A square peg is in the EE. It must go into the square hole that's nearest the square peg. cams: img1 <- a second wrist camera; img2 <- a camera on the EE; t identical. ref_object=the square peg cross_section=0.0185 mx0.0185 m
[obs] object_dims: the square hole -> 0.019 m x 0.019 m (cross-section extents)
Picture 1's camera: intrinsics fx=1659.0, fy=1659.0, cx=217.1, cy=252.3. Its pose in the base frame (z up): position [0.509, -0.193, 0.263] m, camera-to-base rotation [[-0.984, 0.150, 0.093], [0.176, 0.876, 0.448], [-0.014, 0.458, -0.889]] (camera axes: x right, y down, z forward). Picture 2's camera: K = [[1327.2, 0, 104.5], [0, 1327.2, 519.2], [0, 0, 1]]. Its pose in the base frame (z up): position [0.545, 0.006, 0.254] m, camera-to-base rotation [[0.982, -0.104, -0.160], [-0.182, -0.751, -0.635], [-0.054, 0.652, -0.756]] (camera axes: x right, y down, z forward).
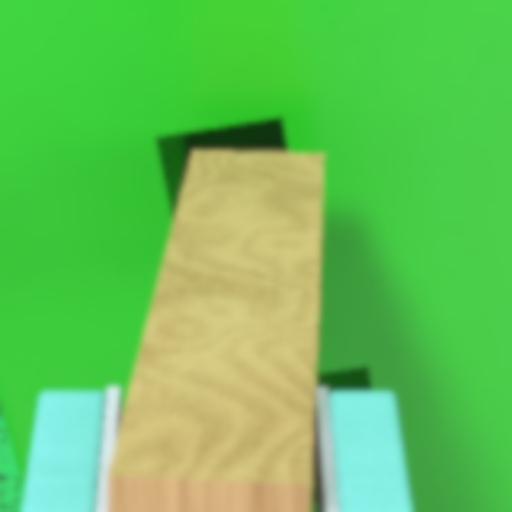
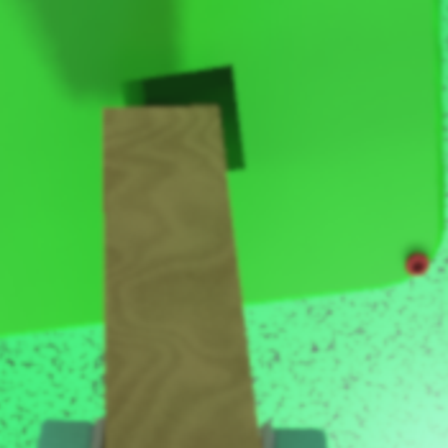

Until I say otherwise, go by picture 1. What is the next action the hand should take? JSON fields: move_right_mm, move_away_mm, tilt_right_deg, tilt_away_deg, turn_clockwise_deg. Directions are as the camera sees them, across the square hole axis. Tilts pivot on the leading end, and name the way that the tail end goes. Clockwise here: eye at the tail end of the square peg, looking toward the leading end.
{"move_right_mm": -4.1, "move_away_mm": 0.7, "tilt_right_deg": 3, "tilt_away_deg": 5, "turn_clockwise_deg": -10}
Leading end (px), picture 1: (257, 213)
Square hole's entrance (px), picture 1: (229, 184)
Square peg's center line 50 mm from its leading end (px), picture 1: (235, 368)
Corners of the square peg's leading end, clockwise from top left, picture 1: (192, 150), (324, 153), (320, 274), (193, 270)
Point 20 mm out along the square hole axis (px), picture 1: (228, 245)
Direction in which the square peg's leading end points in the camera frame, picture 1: [0.07, -0.38, 0.92]
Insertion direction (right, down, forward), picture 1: [0.01, -0.46, 0.89]
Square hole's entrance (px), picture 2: (184, 126)
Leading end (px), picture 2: (158, 158)
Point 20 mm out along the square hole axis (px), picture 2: (183, 180)
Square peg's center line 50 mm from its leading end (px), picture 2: (170, 347)
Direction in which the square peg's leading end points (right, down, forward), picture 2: [0.00, -0.71, 0.70]
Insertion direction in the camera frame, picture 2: [0.05, -0.65, 0.76]
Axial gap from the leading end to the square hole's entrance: 11.1 mm
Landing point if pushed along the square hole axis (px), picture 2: (160, 129)
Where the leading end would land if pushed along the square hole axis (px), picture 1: (256, 180)

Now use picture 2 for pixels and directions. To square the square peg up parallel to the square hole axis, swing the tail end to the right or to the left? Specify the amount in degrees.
Left, 3 degrees

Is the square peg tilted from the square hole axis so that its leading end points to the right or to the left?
Left

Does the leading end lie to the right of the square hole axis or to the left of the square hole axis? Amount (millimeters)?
Left, 4.1 mm

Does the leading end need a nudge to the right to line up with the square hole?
Yes
